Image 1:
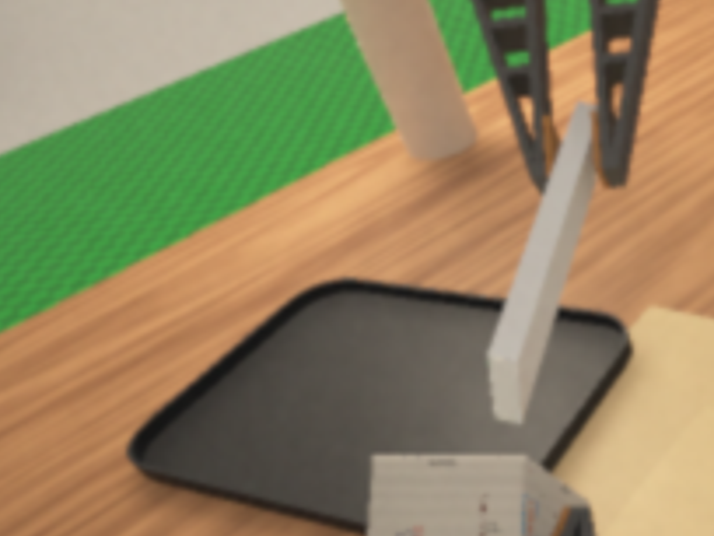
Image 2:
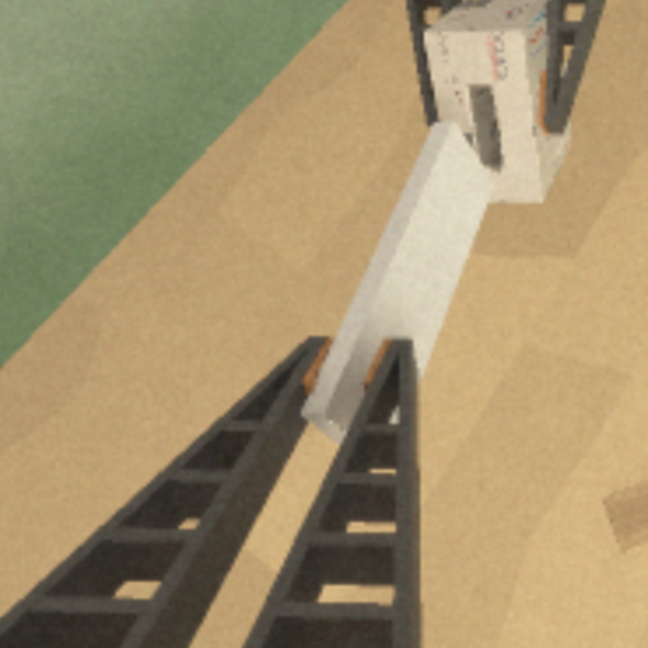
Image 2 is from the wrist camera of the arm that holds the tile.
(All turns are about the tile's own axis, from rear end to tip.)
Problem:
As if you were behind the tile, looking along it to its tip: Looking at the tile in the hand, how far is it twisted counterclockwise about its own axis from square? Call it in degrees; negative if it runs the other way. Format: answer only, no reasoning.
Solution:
19
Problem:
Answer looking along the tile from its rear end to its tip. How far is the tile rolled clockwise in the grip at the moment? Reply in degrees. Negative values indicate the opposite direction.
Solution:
-19
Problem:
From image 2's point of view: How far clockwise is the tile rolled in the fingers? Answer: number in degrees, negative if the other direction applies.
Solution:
-19
